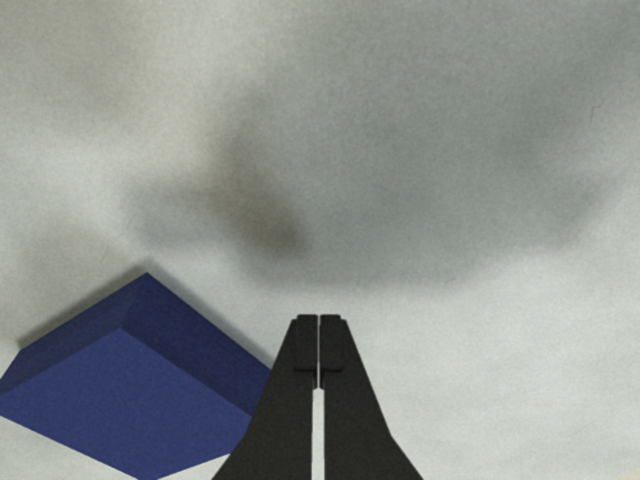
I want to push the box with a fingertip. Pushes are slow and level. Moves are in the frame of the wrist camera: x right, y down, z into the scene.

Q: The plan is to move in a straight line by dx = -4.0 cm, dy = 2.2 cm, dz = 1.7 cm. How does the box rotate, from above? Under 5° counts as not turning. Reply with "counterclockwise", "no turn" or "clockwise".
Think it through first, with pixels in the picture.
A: The push goes from (318, 324) to (187, 385).
In the picture, it goes mostly left.
The center of mass is at (146, 392). Projected to the push's height, it's at (142, 405).
The push's line passes through the center of mass.
Pushing left, through the center of mass, slides it with almost no turn.
Answer: no turn
